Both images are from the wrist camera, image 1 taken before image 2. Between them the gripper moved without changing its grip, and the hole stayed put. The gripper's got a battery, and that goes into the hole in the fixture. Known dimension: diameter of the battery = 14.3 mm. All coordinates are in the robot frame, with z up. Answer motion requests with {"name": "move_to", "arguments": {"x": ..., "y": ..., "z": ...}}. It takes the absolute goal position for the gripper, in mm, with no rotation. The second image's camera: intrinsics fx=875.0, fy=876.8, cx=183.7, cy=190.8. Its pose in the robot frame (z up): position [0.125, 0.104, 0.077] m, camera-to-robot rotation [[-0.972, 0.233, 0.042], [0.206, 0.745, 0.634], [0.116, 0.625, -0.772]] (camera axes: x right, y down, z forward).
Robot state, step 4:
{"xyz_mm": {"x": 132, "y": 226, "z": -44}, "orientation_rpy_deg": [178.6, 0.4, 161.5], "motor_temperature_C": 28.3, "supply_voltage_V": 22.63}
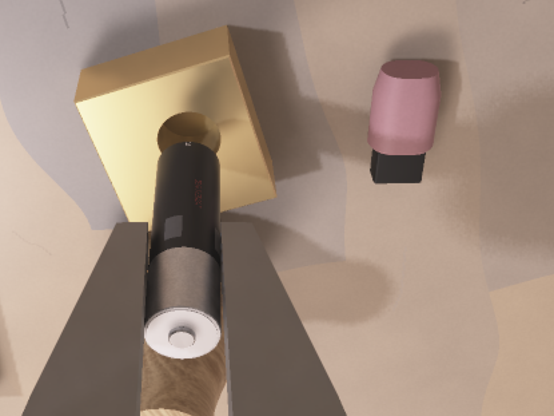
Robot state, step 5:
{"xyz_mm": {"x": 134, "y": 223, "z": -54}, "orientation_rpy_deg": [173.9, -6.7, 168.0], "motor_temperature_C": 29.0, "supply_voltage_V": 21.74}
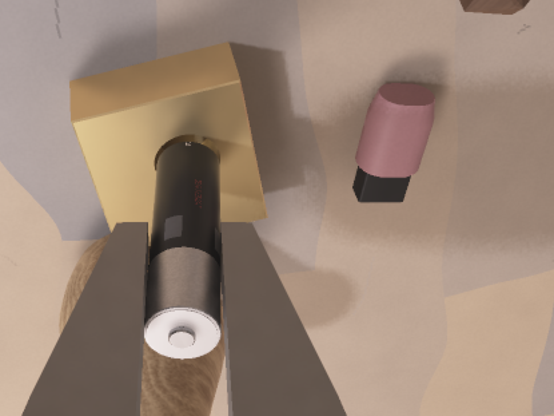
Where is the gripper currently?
{"x": 134, "y": 223, "z": -54}
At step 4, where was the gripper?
{"x": 132, "y": 226, "z": -44}
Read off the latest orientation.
[173.9, -6.7, 168.0]
